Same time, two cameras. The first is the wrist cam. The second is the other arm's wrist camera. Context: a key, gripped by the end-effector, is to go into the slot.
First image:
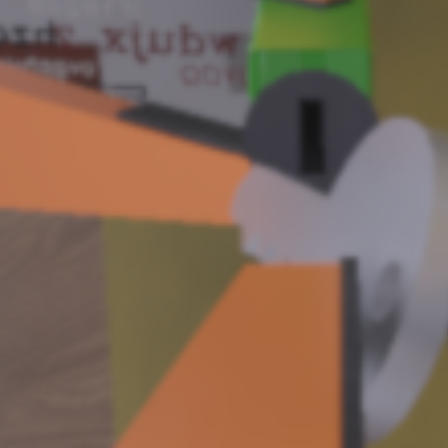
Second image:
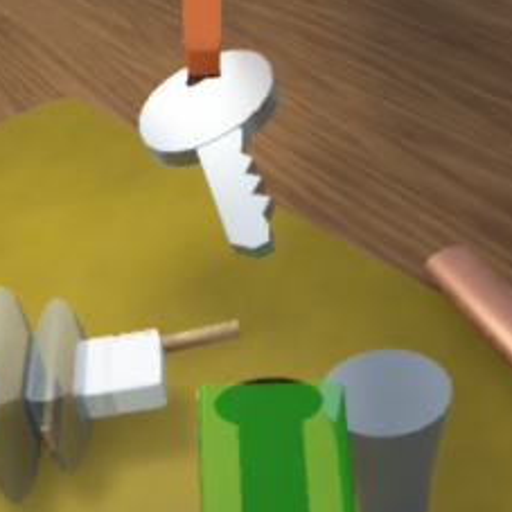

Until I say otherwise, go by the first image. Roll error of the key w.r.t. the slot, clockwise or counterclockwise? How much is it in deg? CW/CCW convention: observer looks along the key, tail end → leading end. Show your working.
Across its leading end, its midline runs from (239, 214) to (247, 190)
Matched to the slot, that would run from (244, 215) to (243, 190)
So it's rolled about 22° clockwise
Answer: clockwise, 22 degrees
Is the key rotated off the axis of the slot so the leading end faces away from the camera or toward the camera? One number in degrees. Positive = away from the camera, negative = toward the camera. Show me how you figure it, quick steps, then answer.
Leading end at (243, 202)
30 mm back along its center line: (348, 263)
If it were straight, that would be at (221, 344)
The difference has a component of 83.8 px toward the camera
At about 13.6 px/mm, that's 83.8 / 13.6 = 6.2 mm
Its tail end leans asin(6.2 / 30) = 12° that way, so its leading end points away from the camera
Answer: +12
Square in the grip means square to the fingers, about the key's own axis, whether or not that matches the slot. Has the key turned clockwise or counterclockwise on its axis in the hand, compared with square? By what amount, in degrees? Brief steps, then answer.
Across its leading end, its midline runs from (239, 214) to (247, 190)
Square in the fingers, that would run from (243, 215) to (243, 190)
So it's rolled about 21° clockwise
Answer: clockwise, 21 degrees
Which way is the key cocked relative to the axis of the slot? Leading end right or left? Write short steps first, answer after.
Leading end at (243, 202)
30 mm back along its center line: (348, 263)
If it were straight, that would be at (221, 344)
The difference has a component of 118.4 px right
At about 14.57 px/mm, that's 118.4 / 14.57 = 8.1 mm
Its tail end leans asin(8.1 / 30) = 16° that way, so its leading end points left
Answer: left
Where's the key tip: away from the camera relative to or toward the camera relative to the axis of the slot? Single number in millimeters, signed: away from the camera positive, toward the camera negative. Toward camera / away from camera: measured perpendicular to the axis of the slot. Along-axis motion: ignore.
+0.8
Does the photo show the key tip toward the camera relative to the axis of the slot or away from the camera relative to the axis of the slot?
away
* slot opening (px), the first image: (311, 136)
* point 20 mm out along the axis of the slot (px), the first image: (308, 205)
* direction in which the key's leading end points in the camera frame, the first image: [-0.27, -0.07, 0.96]
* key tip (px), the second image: (264, 249)
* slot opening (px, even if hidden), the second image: (268, 404)
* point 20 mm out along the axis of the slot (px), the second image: (260, 266)
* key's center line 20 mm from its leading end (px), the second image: (230, 163)
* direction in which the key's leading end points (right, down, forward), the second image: [0.20, 0.70, -0.69]
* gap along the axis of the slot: 18.7 mm
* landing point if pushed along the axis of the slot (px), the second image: (272, 382)
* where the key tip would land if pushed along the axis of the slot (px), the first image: (253, 138)
